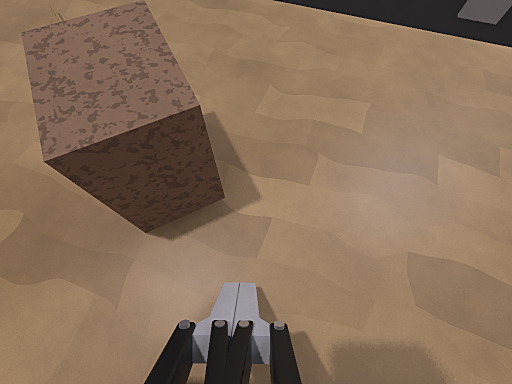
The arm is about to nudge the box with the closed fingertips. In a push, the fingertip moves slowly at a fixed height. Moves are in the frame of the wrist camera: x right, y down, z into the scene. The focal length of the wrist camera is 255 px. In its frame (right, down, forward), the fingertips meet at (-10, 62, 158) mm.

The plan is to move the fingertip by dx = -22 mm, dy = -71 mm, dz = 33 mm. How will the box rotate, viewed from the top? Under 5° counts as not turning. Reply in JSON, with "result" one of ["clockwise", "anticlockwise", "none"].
{"result": "anticlockwise"}

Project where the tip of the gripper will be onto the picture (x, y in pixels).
(212, 179)

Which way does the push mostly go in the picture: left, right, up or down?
up

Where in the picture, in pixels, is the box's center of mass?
(144, 132)

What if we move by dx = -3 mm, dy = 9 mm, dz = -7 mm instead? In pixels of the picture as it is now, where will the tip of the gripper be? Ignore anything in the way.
(233, 313)

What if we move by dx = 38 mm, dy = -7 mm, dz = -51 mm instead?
(323, 322)
